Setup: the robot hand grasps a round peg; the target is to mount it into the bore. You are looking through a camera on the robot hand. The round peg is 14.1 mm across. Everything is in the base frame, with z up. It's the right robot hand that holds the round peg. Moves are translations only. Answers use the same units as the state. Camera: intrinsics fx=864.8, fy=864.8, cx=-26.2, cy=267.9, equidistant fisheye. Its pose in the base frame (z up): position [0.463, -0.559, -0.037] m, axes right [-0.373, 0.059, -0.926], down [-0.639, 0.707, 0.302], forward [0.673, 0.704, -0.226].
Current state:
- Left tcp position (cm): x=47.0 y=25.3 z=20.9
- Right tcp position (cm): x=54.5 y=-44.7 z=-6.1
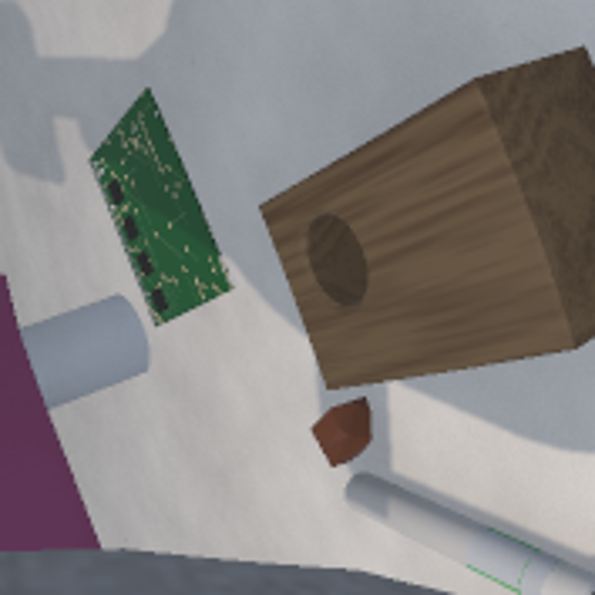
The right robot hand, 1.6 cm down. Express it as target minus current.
x=0.0 y=0.0 z=-1.6
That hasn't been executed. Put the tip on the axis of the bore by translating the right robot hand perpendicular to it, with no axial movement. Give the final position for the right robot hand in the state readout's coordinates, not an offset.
x=54.4 y=-44.7 z=-6.1
